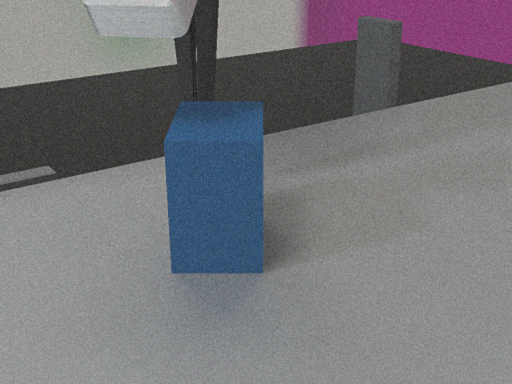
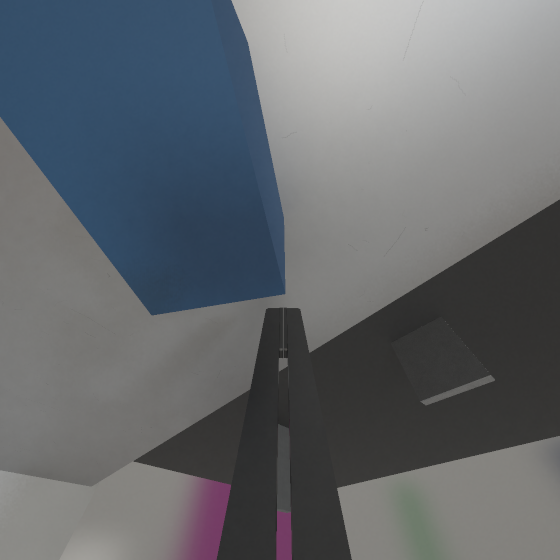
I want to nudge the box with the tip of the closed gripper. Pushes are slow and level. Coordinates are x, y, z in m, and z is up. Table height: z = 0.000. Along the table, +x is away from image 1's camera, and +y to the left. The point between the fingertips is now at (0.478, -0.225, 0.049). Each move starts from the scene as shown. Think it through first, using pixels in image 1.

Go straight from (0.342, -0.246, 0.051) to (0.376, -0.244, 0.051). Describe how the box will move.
Center of mass: (219, 182)
Path: (219, 206) to (220, 181)
Looking along the push, its line passes 0.001 m right of the center of mass.
That leaves almost no lever to turn it.
Answer: It slides along with almost no turn.

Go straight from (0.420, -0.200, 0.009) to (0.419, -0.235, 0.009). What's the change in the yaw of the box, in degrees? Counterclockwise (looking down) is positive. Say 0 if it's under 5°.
Center of mass: (219, 182)
Path: (152, 219) to (210, 219)
Looking along the push, its line passes 0.013 m left of the center of mass.
Pushing on the left turns it clockwise.
Answer: -24

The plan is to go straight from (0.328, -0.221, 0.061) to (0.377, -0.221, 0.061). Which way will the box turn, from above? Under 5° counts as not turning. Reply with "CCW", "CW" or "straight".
Center of mass: (219, 182)
Path: (163, 199) to (175, 163)
Looking along the push, its line passes 0.021 m left of the center of mass.
Pushing on the left turns it clockwise.
Answer: CW

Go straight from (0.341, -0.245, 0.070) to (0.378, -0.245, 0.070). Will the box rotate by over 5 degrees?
Center of mass: (219, 182)
Path: (217, 169) to (221, 144)
Looking along the push, its line passes 0.003 m right of the center of mass.
That leaves almost no lever to turn it.
Answer: No
